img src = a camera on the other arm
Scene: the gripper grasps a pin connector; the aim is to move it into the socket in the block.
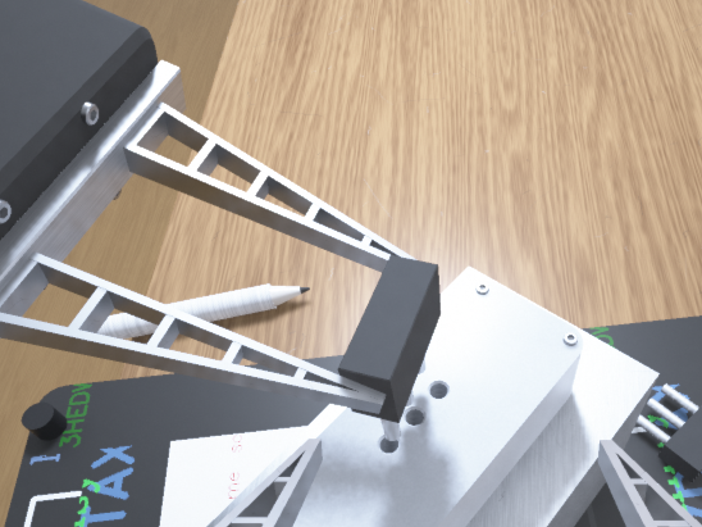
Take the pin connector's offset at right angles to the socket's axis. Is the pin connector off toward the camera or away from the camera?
away from the camera

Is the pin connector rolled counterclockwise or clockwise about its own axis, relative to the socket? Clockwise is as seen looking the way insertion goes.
counterclockwise

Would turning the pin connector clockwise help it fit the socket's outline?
Yes.

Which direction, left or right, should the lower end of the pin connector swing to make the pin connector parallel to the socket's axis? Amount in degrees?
0 degrees

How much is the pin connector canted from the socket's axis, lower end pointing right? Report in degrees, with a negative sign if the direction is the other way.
0

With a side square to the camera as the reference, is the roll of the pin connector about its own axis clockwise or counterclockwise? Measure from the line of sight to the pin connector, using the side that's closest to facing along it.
clockwise

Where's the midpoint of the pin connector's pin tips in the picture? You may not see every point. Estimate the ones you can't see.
[406, 399]

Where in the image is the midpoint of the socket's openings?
[414, 416]

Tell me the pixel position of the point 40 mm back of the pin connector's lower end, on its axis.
[390, 316]

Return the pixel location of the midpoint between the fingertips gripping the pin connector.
[409, 339]

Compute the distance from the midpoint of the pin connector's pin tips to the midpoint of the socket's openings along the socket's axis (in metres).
0.0075 m

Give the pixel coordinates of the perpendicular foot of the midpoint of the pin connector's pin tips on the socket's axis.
[412, 404]

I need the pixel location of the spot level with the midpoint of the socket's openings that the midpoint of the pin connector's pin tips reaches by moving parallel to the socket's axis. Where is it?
[408, 412]

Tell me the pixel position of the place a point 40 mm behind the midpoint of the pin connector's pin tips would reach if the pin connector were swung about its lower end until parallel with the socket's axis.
[390, 316]
